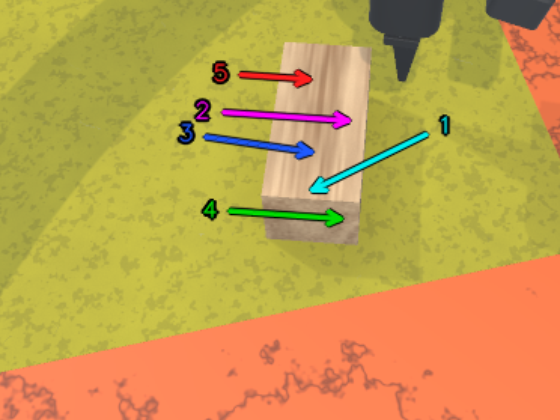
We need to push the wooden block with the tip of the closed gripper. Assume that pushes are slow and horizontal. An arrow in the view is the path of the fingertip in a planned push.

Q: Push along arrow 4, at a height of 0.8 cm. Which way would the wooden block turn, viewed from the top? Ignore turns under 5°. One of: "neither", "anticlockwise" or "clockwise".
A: anticlockwise
